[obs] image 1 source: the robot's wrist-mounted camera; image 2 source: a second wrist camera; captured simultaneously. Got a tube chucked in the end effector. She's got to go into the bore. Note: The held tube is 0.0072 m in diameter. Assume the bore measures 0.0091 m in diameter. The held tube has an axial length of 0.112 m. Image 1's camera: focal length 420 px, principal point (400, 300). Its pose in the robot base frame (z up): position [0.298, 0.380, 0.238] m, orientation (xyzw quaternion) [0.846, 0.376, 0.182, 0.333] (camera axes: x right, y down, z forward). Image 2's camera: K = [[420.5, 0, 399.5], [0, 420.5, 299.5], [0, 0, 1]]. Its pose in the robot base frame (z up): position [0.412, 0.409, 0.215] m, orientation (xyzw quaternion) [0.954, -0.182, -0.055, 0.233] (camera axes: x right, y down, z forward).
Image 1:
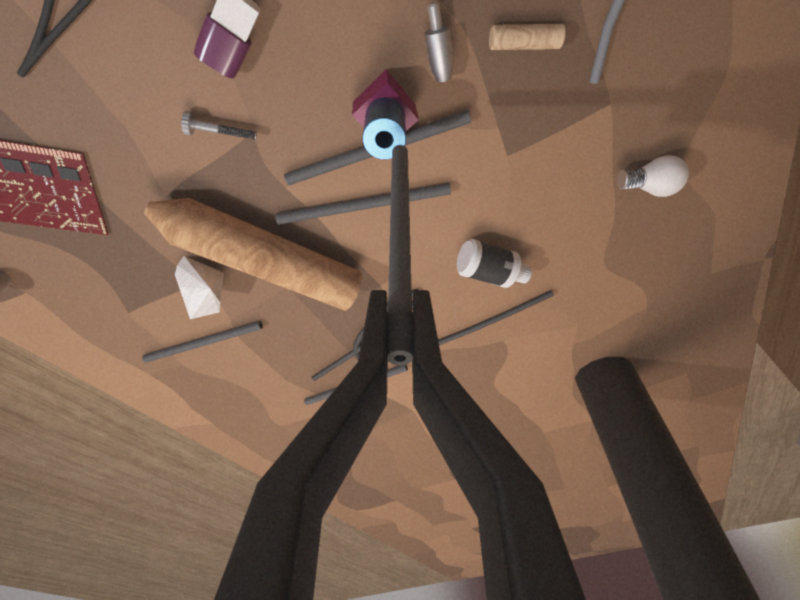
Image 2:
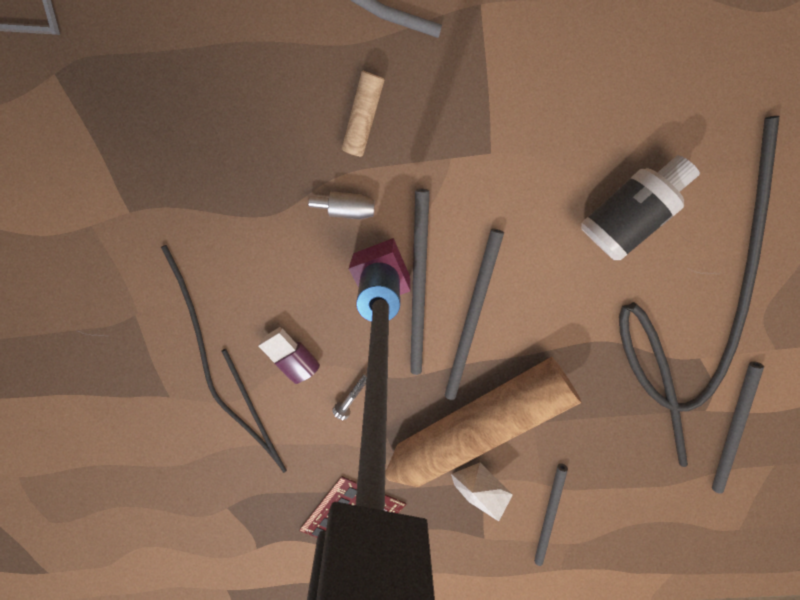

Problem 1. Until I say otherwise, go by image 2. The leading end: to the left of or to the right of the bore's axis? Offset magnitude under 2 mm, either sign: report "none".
none

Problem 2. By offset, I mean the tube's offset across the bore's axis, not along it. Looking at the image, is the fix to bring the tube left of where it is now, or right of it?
The fix is to bring it left.

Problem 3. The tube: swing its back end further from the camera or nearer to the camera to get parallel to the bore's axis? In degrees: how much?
0°

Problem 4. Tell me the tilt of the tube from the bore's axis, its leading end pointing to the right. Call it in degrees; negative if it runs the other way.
0

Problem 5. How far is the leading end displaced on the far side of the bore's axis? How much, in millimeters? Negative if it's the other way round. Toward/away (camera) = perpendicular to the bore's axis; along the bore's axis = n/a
-7.3

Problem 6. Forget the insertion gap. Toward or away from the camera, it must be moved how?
Away from the camera
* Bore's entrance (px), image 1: (384, 139)
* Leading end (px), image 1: (399, 152)
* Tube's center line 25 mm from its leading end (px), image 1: (399, 182)
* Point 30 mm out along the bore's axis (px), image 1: (382, 173)
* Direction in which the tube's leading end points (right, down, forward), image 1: [0.00, -0.73, 0.68]
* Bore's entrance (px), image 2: (378, 304)
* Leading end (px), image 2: (381, 306)
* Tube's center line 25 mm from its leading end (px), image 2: (379, 342)
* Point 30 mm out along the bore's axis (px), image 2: (375, 344)
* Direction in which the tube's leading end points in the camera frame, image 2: [-0.01, -0.53, 0.85]
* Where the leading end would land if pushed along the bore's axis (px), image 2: (381, 291)
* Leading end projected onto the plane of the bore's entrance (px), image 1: (399, 138)
